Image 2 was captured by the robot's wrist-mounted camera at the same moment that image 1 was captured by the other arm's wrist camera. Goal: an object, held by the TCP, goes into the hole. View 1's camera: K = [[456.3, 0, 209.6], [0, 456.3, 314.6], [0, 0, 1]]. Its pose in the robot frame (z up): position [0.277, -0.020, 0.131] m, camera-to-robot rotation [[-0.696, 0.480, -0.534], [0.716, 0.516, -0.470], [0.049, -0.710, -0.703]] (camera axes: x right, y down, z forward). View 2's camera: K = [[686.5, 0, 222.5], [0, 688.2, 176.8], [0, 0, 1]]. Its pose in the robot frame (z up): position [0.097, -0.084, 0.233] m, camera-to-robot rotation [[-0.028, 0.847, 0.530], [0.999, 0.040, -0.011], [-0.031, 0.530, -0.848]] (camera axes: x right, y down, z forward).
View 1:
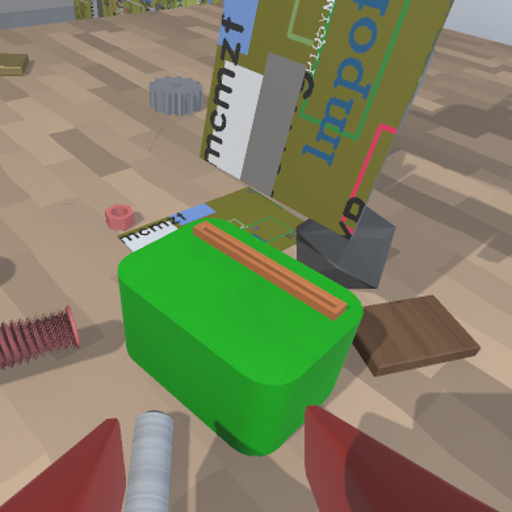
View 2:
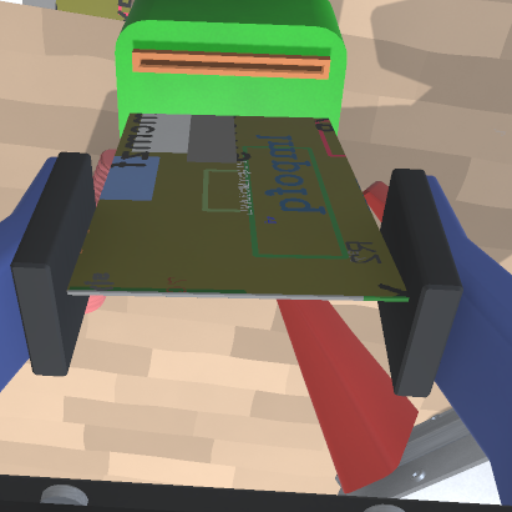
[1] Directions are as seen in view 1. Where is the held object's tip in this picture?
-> (268, 195)
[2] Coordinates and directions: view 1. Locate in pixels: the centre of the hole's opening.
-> (263, 262)
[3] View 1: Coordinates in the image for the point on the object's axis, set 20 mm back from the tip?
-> (288, 121)
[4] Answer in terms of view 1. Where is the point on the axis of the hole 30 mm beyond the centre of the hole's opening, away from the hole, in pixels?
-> (278, 176)
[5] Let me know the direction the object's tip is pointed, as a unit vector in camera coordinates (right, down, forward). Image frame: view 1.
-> [-0.17, 0.75, 0.64]
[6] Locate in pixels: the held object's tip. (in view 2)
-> (229, 116)
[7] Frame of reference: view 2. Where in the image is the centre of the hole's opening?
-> (230, 66)
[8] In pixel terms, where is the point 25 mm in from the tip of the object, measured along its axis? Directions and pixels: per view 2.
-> (231, 151)
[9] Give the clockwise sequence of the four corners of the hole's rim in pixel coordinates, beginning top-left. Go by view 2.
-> (141, 59), (320, 66), (319, 72), (142, 65)
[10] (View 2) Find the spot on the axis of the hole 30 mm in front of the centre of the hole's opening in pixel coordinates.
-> (228, 110)
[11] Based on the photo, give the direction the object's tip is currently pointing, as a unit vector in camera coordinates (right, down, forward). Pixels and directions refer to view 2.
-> [-0.01, -0.41, 0.91]
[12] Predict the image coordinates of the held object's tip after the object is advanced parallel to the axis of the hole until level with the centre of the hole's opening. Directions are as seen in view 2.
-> (231, 77)
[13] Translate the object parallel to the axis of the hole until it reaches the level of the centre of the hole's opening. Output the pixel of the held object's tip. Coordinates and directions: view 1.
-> (256, 267)
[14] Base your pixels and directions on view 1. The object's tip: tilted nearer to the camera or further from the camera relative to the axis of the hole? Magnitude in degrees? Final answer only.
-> 5 degrees nearer
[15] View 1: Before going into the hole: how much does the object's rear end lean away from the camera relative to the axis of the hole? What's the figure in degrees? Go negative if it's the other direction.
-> +5
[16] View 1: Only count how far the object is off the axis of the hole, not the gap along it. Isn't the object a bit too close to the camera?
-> Yes
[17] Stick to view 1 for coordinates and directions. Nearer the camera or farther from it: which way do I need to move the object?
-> Farther from it.
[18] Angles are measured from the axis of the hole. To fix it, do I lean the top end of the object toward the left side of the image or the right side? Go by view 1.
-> Left side
